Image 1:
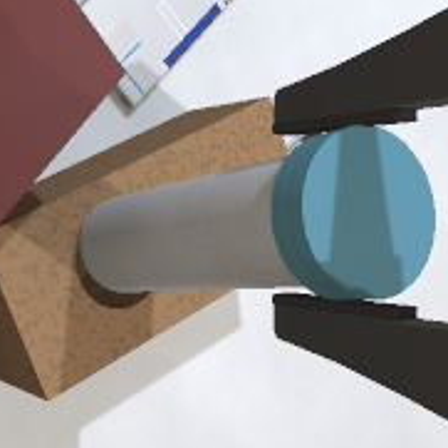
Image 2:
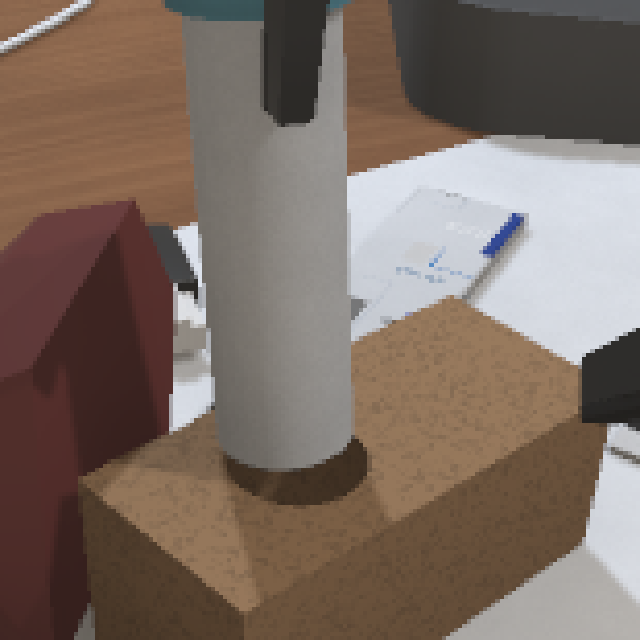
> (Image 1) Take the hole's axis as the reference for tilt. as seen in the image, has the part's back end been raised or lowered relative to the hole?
it's been raised.

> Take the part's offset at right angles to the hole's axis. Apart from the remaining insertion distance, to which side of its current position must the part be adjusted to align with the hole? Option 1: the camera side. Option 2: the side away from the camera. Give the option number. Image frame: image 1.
2

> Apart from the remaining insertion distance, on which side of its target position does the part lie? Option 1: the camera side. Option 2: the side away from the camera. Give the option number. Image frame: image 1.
1

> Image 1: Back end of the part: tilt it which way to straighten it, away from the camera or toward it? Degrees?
Away from the camera, 3°

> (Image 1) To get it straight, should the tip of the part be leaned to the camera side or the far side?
Lean it 3° to the camera side.

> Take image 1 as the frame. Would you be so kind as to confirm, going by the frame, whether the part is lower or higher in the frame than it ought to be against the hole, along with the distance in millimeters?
Higher, 3 mm

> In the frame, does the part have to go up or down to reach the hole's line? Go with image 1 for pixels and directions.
It has to go down in the frame.
